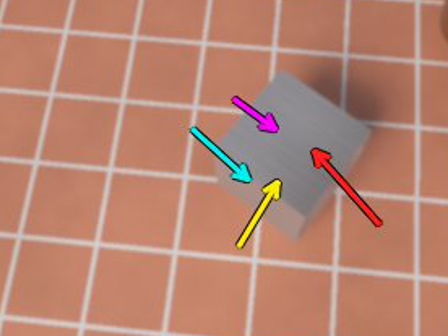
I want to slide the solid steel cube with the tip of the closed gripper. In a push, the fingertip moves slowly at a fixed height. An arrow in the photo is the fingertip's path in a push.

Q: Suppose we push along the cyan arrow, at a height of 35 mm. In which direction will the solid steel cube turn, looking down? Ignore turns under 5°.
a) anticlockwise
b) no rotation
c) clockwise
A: a
